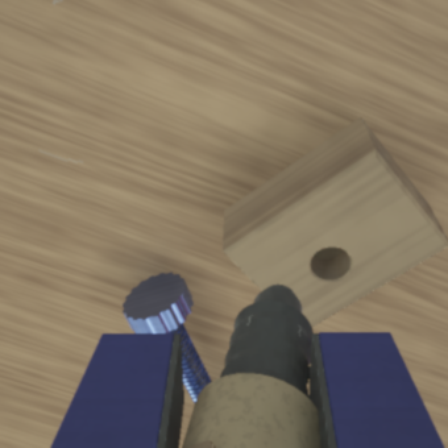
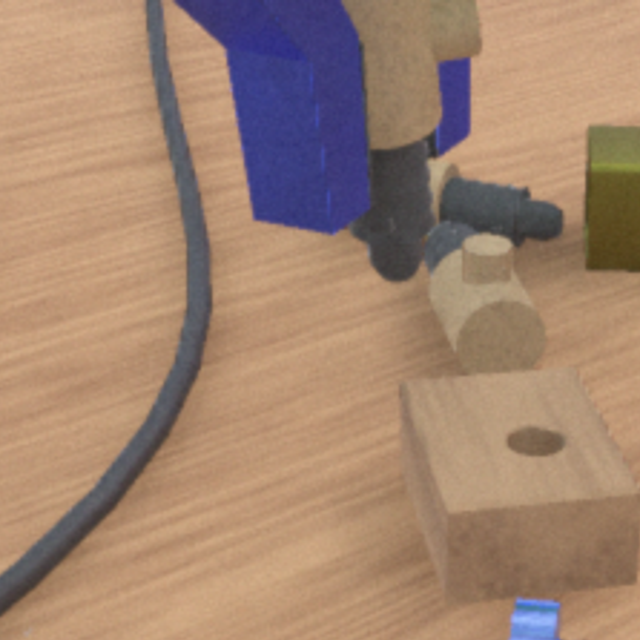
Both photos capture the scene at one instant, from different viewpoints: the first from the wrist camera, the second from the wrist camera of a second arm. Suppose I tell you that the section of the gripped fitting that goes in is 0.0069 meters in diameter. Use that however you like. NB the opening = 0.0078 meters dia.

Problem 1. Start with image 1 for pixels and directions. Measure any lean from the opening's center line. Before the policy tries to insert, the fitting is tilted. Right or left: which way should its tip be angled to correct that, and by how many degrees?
Left, 10 degrees
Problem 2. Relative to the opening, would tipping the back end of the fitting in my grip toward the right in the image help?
Yes
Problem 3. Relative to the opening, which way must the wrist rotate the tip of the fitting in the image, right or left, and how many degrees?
Left, 10 degrees
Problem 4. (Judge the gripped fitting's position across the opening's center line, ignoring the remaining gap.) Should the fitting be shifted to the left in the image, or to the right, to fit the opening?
It should be shifted to the right.
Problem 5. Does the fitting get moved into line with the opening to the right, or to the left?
right
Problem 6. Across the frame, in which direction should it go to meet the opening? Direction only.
right
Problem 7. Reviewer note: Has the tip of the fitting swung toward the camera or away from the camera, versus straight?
The tip has swung 2° away from the camera.
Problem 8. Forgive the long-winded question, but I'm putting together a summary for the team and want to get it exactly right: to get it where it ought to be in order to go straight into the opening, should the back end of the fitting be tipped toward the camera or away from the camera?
Away
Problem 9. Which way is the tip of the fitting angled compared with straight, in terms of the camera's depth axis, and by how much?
Away from the camera, 2°
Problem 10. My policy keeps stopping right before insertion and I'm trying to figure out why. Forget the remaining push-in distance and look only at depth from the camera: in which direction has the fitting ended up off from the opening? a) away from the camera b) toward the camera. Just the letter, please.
b
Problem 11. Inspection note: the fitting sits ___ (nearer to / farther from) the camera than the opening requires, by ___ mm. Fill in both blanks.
Nearer to, 16.0 mm
